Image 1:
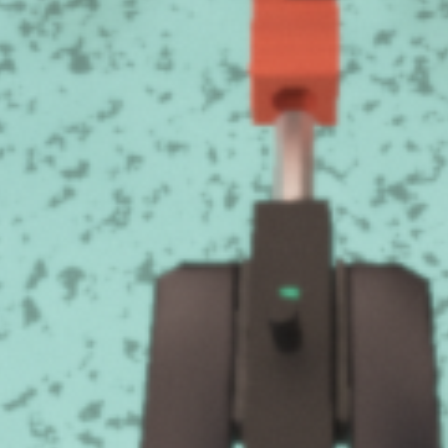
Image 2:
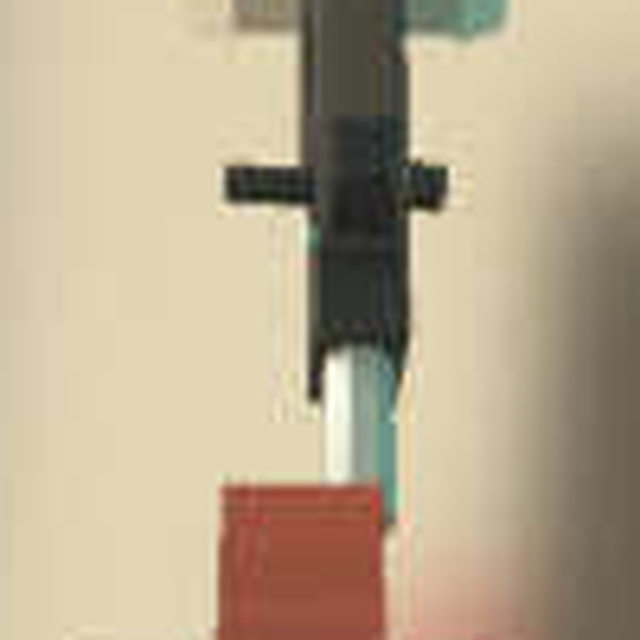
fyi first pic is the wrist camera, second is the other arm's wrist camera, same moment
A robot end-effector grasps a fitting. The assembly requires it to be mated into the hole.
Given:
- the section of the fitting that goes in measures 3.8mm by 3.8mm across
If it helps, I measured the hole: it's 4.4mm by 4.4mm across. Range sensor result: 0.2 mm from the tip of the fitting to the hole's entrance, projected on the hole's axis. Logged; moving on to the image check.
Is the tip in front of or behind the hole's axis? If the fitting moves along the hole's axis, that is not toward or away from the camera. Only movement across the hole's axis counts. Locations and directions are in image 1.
behind
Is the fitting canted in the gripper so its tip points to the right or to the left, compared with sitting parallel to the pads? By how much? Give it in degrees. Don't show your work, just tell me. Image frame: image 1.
0°
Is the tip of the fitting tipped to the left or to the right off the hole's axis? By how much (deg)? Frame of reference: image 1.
0°
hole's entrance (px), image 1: (294, 101)
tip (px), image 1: (295, 122)
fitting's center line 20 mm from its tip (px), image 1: (292, 302)
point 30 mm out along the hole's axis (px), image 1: (291, 390)
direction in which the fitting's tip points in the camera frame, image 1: [0.01, -0.79, 0.61]
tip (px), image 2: (360, 523)
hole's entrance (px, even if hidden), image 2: (302, 525)
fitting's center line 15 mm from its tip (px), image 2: (357, 314)
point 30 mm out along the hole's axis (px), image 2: (305, 138)
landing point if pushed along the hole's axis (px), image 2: (360, 525)
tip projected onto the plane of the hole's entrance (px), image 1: (295, 121)
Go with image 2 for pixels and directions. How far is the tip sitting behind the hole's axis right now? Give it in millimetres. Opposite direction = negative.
0.1
